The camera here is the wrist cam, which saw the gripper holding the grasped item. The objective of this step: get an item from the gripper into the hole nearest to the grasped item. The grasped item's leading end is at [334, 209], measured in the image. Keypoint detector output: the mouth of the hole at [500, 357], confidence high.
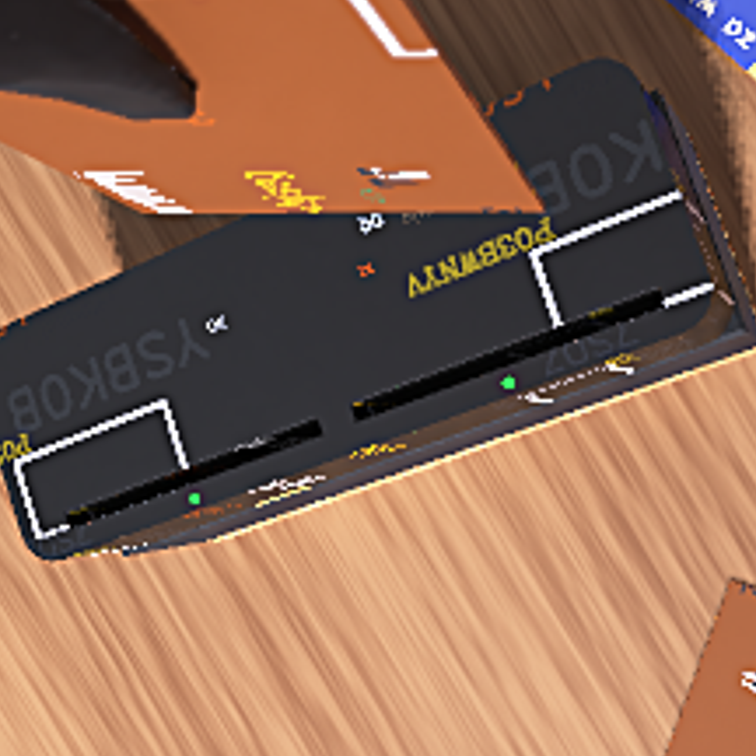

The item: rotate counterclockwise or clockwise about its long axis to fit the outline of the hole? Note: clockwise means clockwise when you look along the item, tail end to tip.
counterclockwise

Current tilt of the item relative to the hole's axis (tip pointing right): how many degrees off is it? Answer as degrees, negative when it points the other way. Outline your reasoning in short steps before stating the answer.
Tip at [334, 209]
50 mm back along its center line: [205, 113]
If it were straight, that would be at [173, 146]
The difference has a component of 30.6 px right
At about 9.08 px/mm, that's 30.6 / 9.08 = 3.4 mm
Its tail end leans asin(3.4 / 50) = 4° that way, so its tip points left
So: -4

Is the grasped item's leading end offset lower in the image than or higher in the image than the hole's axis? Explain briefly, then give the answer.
Tip at [334, 209], hole at [500, 357]
Gap along the axis ≈ 71.6 mm
Pushed straight in, it lands at [467, 261]
Its miss has a component of 97.6 px up in the image
Scale that way ≈ 5.79 px/mm
Offset = 97.6 / 5.79 = 16.9 mm
So: higher

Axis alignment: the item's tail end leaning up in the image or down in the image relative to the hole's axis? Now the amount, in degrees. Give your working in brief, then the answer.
Tip at [334, 209]
50 mm back along its center line: [205, 113]
If it were straight, that would be at [173, 146]
The difference has a component of 30.6 px up in the image
At about 10.04 px/mm, that's 30.6 / 10.04 = 3.0 mm
Its tail end leans asin(3.0 / 50) = 3° that way, so its tip points down in the image
So: up, 3 degrees

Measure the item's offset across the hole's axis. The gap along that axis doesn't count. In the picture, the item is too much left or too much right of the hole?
Too much left
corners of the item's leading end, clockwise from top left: [153, 207], [533, 204], [533, 211], [153, 213]
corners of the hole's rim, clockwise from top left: [350, 404], [658, 287], [665, 306], [356, 421]
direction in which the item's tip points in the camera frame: [0.37, 0.01, 0.93]
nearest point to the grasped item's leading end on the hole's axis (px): [376, 337]
